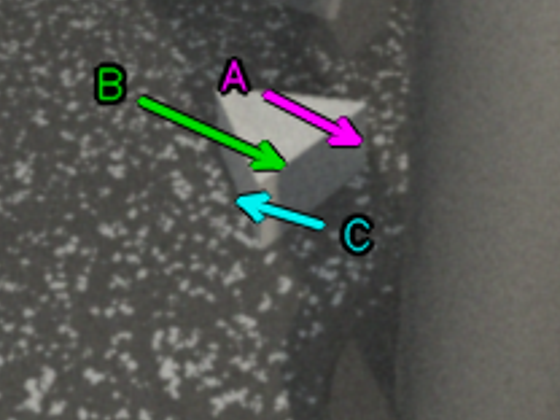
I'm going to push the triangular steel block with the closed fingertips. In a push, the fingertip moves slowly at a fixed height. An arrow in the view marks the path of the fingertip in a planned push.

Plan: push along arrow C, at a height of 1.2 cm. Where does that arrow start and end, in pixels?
From (320, 225) to (241, 201)

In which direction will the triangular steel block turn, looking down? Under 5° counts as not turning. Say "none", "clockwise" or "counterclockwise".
clockwise
